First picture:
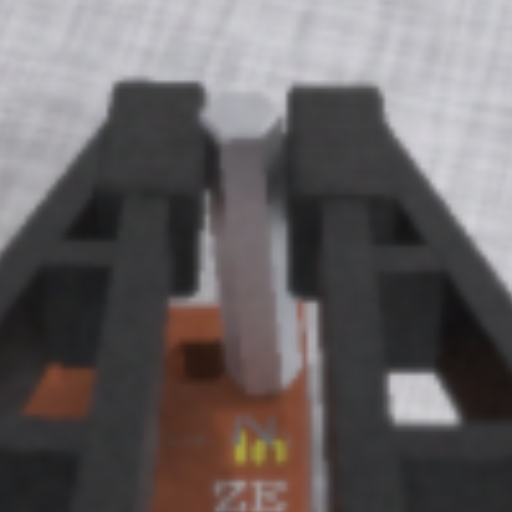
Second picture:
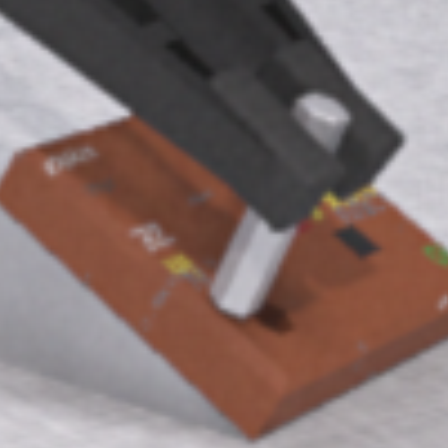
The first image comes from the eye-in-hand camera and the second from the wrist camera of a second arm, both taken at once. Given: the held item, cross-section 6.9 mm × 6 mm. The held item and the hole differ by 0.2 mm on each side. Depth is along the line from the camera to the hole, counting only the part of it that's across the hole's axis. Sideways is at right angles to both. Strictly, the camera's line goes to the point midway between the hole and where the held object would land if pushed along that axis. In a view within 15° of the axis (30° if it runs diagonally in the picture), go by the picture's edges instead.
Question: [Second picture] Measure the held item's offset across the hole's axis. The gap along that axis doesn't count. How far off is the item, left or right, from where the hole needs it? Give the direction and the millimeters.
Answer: 5.4 mm left
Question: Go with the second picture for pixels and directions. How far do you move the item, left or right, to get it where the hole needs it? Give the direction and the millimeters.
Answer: 5.4 mm right
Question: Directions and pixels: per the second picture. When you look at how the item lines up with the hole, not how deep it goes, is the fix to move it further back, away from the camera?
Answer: Yes
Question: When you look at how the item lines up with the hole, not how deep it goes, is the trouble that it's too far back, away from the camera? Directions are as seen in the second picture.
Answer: No
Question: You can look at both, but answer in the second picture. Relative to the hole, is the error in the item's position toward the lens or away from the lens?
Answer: Toward the lens
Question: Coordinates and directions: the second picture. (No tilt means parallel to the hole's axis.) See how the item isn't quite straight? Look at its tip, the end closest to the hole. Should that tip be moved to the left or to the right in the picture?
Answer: Left
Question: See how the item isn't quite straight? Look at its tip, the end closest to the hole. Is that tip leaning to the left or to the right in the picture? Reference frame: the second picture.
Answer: Right
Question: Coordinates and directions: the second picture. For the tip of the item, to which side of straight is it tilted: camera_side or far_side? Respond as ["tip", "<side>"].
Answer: ["tip", "camera_side"]
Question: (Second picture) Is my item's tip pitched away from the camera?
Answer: No.
